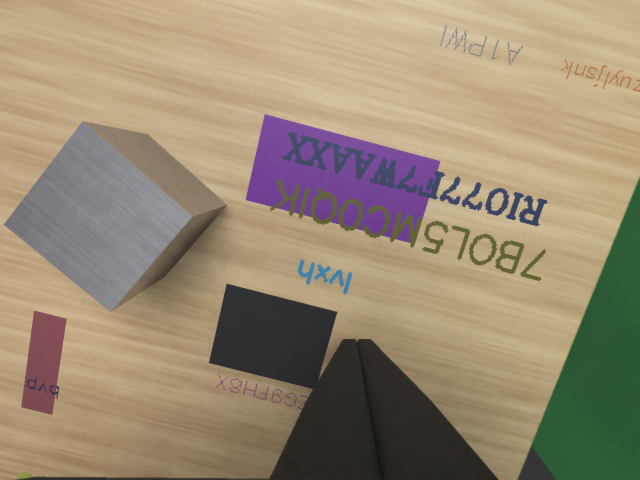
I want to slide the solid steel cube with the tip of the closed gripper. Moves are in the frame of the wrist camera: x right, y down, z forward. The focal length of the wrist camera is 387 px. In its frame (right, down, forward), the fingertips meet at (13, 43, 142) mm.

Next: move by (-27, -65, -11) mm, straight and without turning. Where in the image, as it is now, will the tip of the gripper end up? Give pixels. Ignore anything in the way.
(279, 175)

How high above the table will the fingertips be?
6 mm

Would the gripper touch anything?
No.
